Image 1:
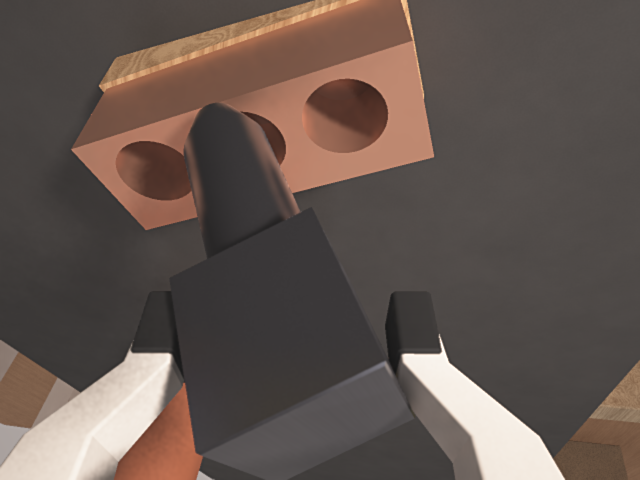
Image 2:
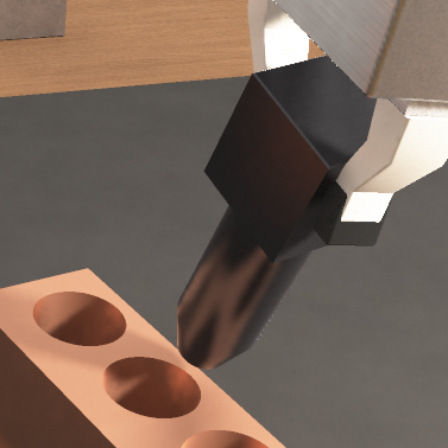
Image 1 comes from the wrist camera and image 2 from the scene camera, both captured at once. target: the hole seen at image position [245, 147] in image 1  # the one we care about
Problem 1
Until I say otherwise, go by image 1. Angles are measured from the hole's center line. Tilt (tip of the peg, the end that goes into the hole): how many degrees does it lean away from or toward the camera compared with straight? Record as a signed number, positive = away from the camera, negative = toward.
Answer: 7°
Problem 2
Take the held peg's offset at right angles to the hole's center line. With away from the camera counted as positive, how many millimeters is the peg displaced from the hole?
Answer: -14.8 mm
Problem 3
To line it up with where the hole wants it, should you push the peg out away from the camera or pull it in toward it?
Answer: Push out
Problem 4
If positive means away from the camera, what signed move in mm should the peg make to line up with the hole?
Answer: +14.8 mm
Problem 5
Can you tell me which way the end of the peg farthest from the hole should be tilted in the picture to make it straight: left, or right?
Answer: Left
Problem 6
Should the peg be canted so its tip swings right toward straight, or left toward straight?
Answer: Right
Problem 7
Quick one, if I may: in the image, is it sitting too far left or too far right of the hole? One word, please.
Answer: left
